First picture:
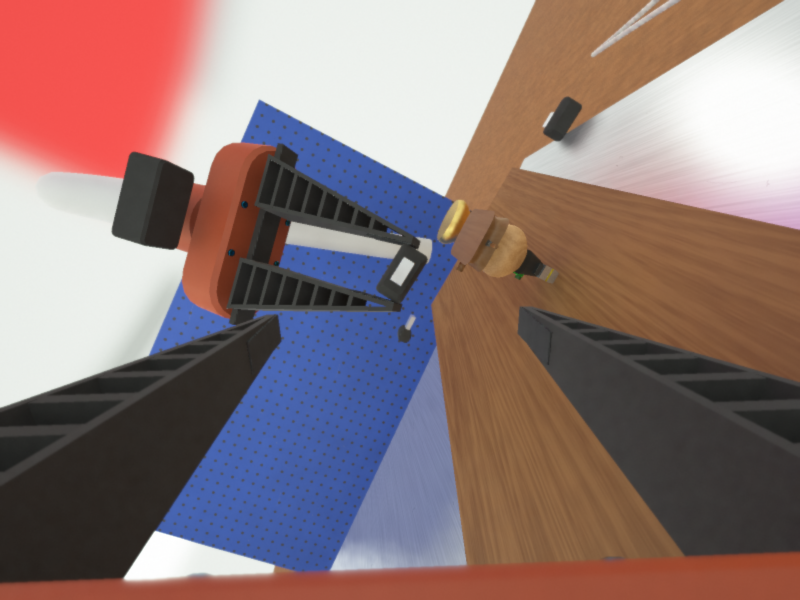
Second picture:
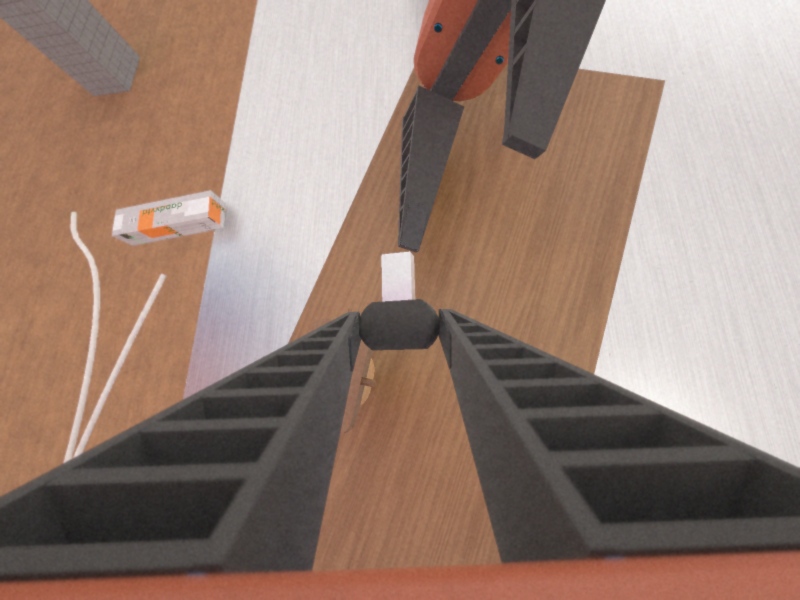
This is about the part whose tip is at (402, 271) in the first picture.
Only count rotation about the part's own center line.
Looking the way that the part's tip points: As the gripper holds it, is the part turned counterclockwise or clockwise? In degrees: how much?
counterclockwise, 16°
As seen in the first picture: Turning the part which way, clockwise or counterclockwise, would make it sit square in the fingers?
counterclockwise
